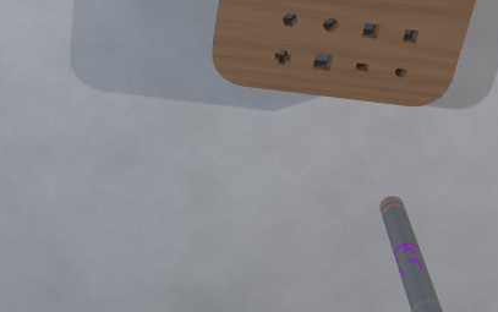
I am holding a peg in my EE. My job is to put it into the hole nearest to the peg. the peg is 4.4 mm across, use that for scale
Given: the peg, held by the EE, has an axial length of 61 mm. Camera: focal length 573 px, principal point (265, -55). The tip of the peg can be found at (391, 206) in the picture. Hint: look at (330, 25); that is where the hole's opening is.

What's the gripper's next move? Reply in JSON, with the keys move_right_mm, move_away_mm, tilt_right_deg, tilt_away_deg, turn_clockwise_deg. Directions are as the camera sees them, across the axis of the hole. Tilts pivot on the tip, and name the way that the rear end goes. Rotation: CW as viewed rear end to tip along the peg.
{"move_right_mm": 0.0, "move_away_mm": 0.1, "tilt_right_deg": 0, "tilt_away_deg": 0, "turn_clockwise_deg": 0}
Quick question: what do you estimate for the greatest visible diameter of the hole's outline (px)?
15 px
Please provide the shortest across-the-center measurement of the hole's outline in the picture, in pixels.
14 px
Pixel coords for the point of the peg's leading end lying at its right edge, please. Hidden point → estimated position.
(403, 202)
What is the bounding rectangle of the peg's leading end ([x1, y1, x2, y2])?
[379, 196, 403, 215]
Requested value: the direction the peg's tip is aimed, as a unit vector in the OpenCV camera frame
[-0.04, -0.31, 0.95]
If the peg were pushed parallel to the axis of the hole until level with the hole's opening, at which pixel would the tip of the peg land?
(330, 25)
